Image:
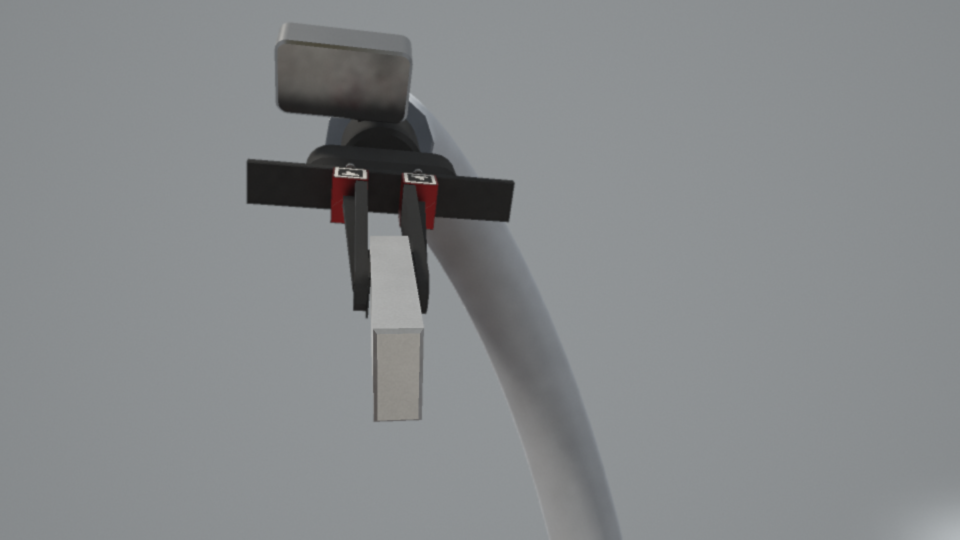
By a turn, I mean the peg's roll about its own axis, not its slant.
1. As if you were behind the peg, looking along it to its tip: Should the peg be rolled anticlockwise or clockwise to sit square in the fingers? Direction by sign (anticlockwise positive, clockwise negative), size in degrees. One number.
4
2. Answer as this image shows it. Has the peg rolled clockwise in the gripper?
no
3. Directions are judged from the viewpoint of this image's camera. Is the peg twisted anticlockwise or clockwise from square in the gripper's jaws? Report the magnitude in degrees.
4° anticlockwise
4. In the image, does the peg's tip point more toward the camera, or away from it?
toward
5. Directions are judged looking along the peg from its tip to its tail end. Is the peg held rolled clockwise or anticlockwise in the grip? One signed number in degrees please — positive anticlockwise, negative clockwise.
4
